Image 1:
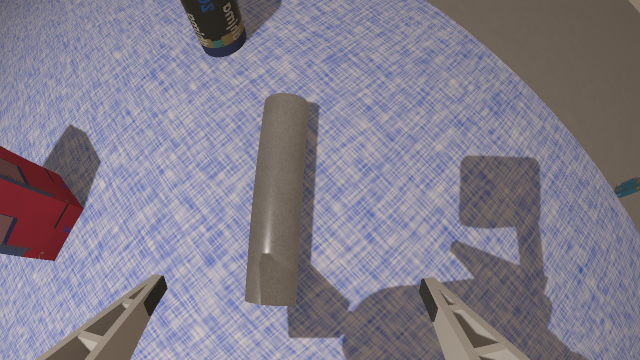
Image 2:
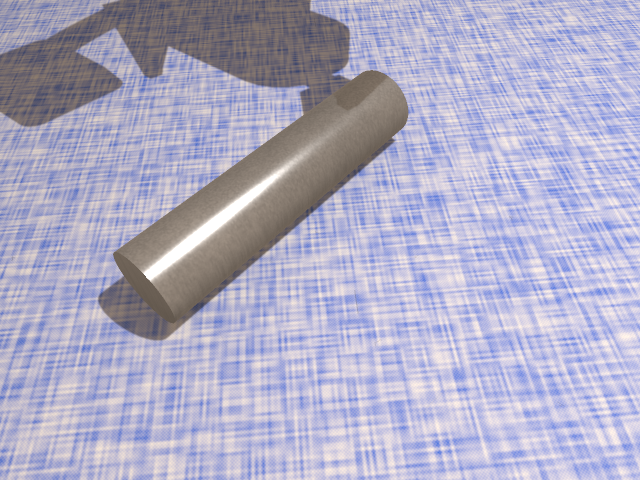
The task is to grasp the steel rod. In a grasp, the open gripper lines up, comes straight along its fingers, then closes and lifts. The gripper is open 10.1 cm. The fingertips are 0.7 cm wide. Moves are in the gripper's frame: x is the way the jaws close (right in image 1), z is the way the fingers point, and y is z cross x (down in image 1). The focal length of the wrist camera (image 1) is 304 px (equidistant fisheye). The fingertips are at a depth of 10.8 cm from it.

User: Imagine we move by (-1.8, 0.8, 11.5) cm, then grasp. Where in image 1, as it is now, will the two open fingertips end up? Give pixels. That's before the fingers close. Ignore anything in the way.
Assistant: (211, 195) and (347, 195)

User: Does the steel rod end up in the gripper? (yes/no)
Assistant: yes
